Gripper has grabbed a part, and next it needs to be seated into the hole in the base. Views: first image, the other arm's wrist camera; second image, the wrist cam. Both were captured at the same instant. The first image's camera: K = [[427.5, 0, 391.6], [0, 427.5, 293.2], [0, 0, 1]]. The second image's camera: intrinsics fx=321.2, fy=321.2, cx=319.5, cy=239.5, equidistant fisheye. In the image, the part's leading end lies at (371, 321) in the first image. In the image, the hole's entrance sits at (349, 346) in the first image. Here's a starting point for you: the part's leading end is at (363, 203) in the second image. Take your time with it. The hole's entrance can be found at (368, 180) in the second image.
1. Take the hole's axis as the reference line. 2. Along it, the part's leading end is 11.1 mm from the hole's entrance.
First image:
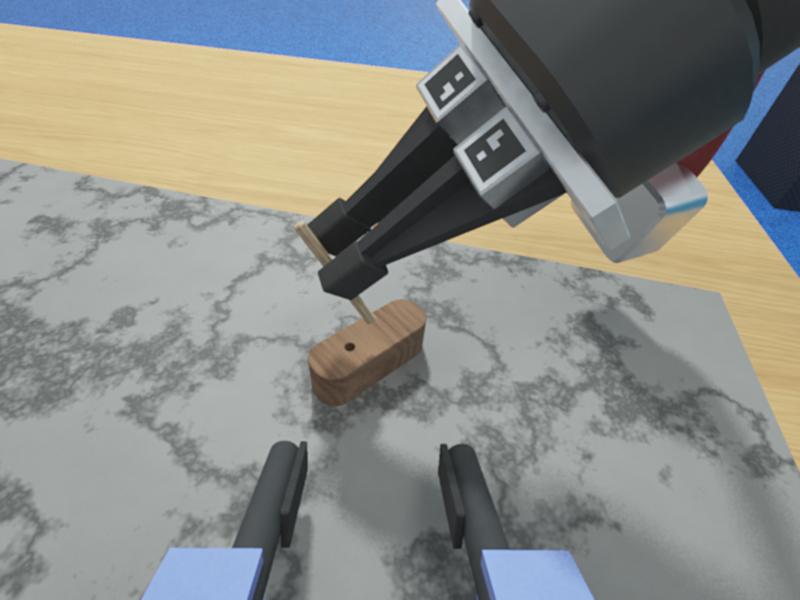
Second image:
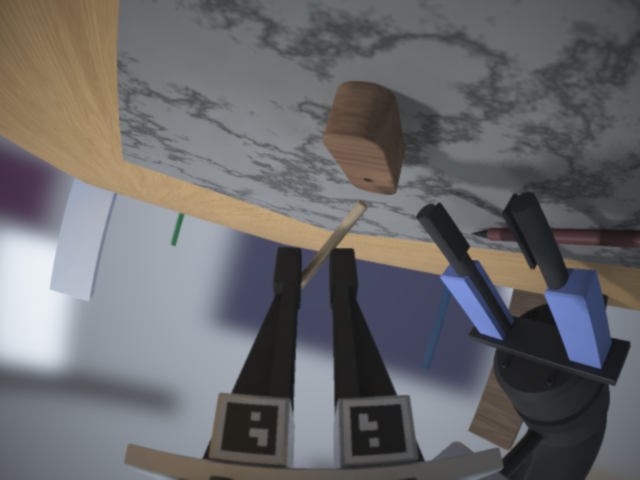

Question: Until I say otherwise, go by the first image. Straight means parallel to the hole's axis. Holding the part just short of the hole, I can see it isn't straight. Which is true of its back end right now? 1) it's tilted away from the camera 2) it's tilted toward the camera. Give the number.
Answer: 1
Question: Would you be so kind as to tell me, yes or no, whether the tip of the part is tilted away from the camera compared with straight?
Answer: No
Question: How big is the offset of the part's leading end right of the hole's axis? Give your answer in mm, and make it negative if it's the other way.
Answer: 8.4
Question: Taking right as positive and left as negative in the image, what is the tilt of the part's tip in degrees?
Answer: 32°
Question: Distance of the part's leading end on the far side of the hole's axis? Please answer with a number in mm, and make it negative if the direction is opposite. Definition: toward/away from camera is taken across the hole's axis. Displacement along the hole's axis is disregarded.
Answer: 3.3
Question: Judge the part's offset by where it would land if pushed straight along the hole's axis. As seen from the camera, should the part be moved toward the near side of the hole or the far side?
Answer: near
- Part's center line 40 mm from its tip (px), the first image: (308, 237)
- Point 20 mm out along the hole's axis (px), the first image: (348, 311)
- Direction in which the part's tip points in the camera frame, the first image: [0.50, 0.72, 0.47]
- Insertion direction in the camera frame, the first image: [-0.05, 0.71, 0.70]
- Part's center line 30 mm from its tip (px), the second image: (314, 265)
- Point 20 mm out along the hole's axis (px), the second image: (355, 231)
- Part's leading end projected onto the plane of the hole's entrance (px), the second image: (371, 173)
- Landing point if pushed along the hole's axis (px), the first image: (371, 340)
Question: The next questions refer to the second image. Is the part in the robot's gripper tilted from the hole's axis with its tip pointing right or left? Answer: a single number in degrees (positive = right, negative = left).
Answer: 23
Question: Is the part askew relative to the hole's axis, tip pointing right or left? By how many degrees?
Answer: Right, 23 deg
